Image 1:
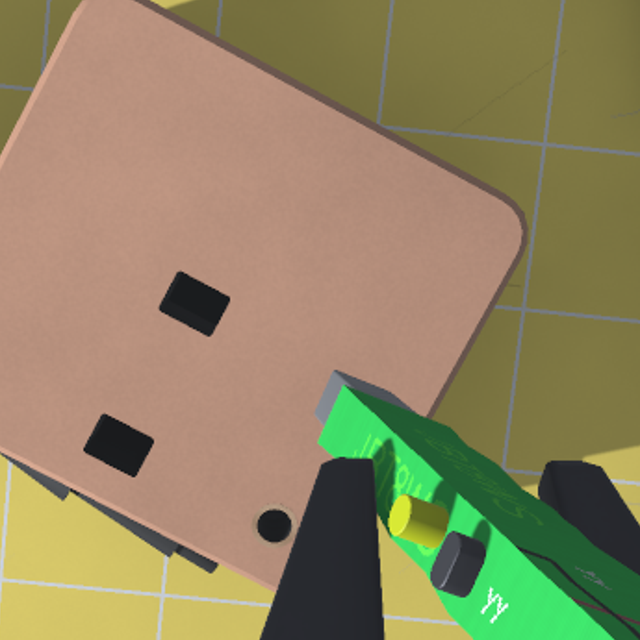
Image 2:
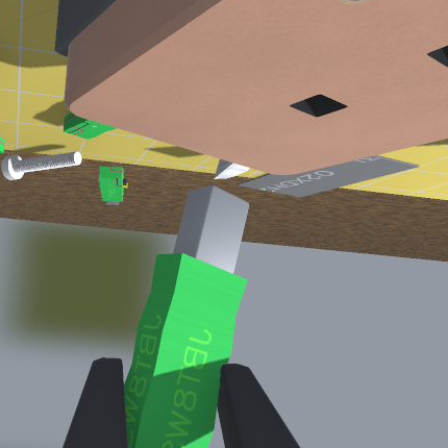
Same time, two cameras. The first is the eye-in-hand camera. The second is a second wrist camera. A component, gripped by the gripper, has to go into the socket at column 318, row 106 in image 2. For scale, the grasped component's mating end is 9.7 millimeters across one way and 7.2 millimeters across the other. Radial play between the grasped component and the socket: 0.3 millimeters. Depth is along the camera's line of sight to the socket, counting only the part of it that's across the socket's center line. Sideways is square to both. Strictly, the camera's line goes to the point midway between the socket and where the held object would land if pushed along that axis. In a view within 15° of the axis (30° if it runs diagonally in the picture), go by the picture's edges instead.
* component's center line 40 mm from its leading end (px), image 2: (169,401)
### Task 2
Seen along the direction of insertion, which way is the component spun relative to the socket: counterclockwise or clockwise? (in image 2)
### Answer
It's spun counterclockwise.
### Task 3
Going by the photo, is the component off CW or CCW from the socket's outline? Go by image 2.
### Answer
It's off 4° CCW.
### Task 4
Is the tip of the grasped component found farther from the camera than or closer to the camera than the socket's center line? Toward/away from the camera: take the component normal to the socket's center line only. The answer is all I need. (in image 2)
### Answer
closer
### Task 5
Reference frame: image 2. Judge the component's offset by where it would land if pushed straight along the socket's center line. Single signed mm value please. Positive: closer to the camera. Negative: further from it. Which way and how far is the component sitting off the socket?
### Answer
19.8
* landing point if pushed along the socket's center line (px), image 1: (339,367)
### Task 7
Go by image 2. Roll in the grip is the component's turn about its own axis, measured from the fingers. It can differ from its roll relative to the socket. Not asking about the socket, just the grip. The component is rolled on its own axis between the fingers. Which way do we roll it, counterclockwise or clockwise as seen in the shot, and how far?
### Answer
Counterclockwise, 24°
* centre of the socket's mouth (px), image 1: (194,303)
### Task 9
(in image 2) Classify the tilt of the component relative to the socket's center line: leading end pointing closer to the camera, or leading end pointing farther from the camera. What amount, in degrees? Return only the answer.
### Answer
farther, 7 deg
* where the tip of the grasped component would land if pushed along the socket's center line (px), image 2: (224,73)
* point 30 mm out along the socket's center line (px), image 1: (174,331)
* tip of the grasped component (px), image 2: (218,196)
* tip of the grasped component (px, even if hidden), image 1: (352,402)
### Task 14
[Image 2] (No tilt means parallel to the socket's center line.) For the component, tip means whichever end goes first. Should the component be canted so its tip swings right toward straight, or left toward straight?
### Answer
Left
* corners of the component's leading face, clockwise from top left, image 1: (333,369), (389,392), (370,435), (314,413)
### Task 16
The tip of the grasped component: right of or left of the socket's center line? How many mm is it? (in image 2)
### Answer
left, 18.8 mm
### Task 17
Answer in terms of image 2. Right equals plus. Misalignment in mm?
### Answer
-18.8 mm
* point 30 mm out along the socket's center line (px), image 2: (316,238)
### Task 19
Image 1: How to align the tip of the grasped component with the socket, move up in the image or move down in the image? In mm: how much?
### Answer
up, 11.1 mm
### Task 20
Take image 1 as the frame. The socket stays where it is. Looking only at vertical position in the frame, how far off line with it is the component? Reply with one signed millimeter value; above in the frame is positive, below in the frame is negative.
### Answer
-11.1 mm
